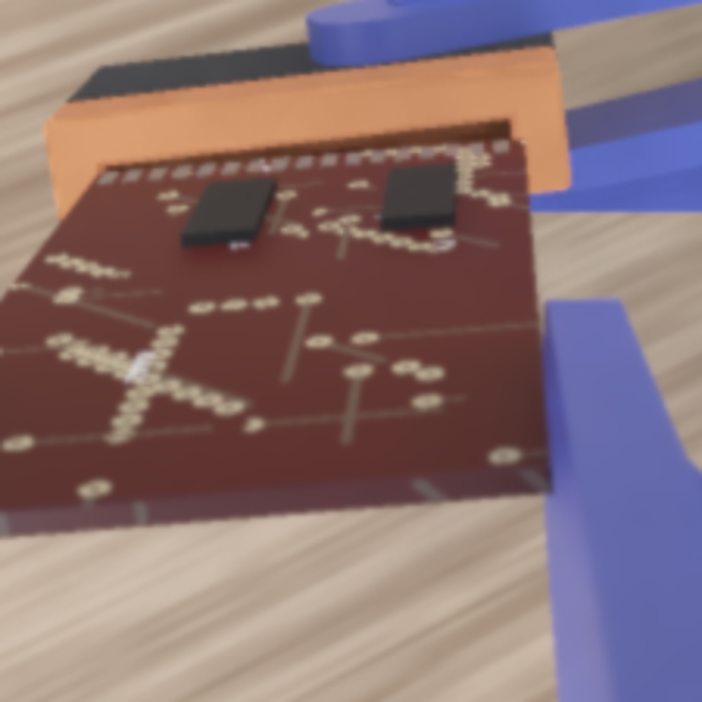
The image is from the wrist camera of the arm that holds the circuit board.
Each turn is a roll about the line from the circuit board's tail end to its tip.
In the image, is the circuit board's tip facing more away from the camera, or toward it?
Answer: Away
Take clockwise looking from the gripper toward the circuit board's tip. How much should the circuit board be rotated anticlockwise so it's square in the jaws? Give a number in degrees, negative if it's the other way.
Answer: -5
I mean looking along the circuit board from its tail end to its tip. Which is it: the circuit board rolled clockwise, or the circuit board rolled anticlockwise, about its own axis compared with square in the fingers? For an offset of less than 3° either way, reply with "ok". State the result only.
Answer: Anticlockwise
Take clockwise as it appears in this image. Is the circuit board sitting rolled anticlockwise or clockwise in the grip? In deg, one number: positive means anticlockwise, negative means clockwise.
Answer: 5
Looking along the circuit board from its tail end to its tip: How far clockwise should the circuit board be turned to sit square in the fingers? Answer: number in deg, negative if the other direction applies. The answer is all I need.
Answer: 5
